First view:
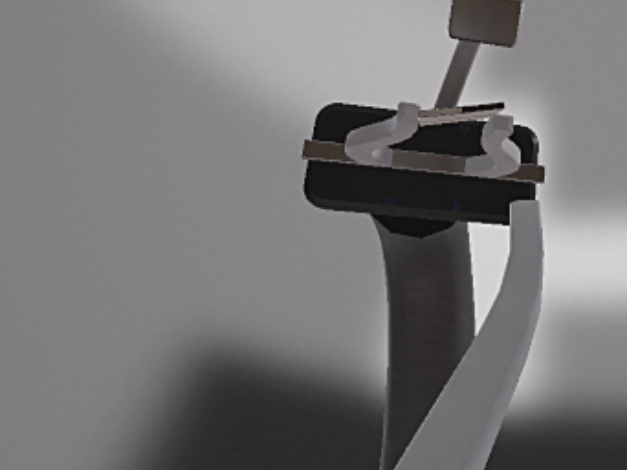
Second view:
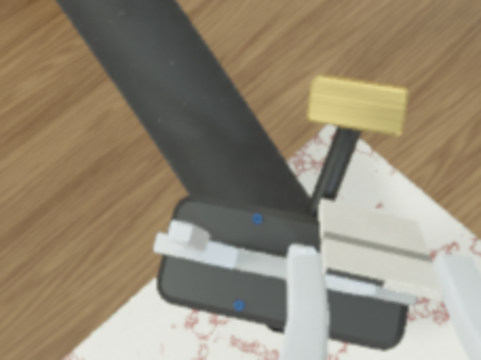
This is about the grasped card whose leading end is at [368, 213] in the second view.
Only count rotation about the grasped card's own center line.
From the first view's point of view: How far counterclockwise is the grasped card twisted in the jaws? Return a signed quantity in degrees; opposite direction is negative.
13
